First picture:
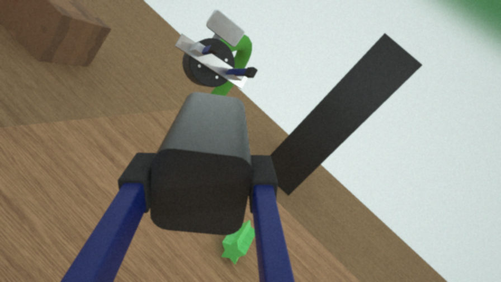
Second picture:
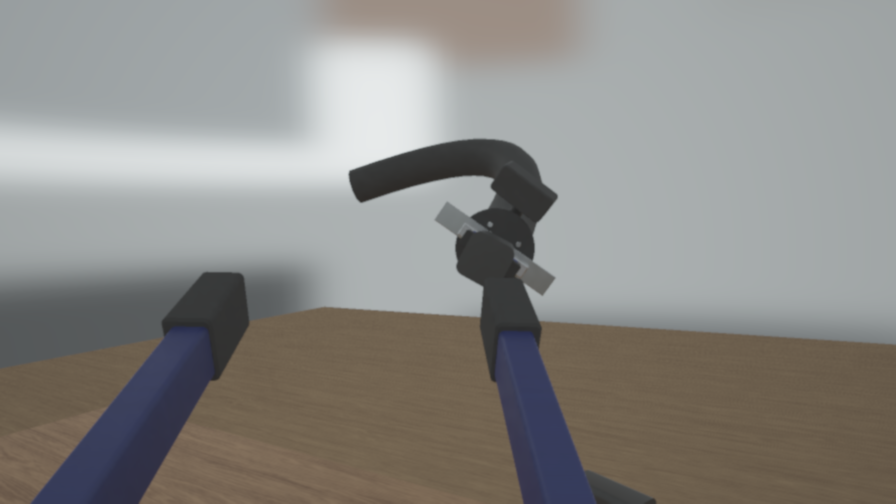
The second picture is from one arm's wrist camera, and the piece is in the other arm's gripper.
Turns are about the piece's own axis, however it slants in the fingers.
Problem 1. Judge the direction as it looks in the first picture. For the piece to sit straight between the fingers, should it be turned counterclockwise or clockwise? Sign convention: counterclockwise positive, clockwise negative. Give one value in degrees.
7

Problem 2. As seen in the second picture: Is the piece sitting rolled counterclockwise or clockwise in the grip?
Counterclockwise

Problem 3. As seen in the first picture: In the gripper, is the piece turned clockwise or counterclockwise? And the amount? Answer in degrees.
7° clockwise
